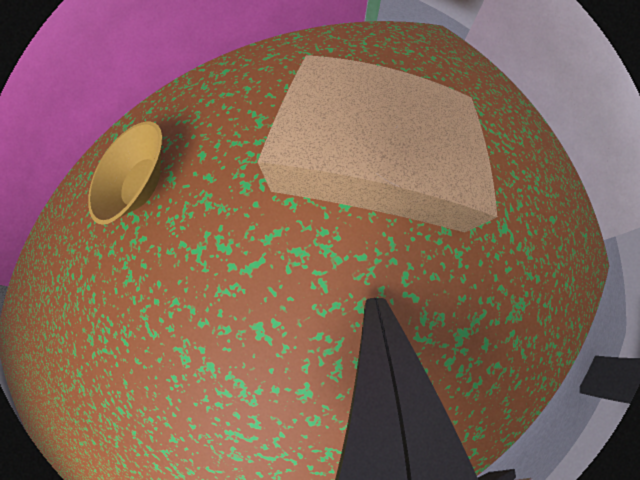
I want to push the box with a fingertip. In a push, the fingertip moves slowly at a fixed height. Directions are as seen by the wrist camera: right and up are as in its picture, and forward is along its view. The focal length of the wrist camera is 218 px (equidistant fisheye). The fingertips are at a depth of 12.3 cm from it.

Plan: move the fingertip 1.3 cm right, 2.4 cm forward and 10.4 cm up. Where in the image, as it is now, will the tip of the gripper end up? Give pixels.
(381, 147)

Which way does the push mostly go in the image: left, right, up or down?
up

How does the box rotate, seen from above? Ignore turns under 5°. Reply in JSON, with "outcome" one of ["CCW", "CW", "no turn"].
{"outcome": "no turn"}

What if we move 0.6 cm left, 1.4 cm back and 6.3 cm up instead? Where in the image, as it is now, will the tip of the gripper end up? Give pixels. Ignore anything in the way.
(370, 186)
